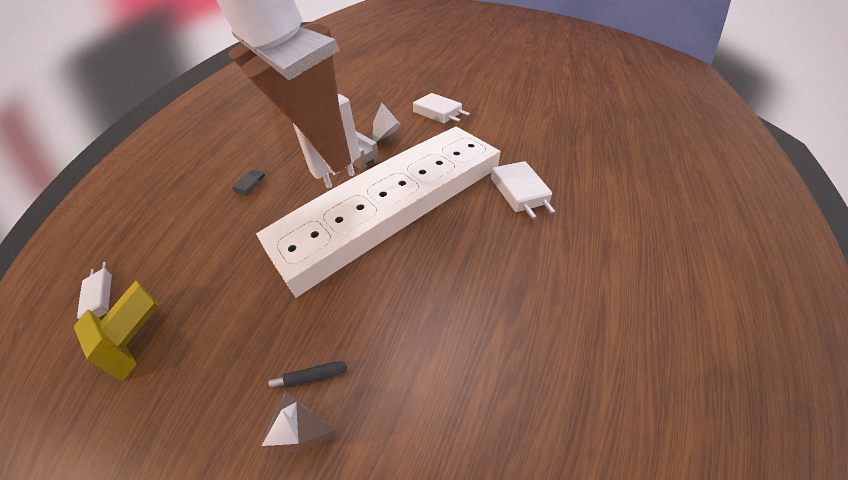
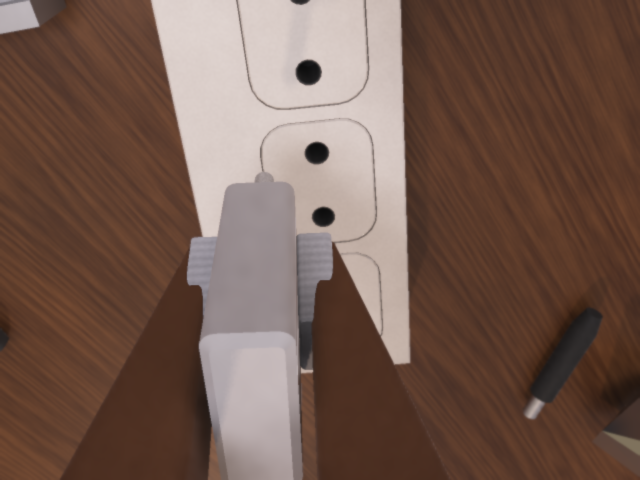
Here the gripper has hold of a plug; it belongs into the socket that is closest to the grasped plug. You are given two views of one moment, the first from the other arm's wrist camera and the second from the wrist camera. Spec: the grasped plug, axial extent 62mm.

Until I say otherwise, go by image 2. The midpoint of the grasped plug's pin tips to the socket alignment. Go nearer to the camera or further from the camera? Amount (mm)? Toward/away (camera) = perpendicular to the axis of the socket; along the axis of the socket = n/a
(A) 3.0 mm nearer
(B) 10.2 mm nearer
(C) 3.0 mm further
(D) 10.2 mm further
C
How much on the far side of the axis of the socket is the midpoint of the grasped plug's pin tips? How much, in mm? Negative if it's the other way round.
-3.0
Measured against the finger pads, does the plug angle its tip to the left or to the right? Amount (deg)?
0°
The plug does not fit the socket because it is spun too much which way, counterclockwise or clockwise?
clockwise
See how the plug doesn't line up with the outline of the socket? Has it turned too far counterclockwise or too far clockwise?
clockwise
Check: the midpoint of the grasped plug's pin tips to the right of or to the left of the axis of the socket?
left
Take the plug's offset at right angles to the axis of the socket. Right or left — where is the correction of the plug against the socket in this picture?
Right
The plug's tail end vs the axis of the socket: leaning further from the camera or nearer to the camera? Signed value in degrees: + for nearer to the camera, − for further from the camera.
-3
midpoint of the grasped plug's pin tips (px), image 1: (340, 180)
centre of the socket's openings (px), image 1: (349, 213)
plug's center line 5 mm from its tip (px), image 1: (339, 175)
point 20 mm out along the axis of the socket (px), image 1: (345, 193)
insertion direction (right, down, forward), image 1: [0.01, 0.65, 0.76]
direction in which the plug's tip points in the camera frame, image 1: [0.06, 0.62, 0.78]
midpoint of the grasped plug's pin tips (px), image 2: (267, 214)
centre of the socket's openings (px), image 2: (320, 185)
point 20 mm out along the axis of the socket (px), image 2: (323, 223)
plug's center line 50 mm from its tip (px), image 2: (258, 369)
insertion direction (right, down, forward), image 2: [-0.04, -0.52, 0.86]
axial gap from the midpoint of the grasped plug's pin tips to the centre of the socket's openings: 21.1 mm
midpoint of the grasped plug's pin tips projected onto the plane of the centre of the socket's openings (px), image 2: (269, 175)
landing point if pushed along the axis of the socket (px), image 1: (345, 201)
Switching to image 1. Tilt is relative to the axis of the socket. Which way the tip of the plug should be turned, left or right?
It should be turned to the left.
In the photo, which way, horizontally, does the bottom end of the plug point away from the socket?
Right
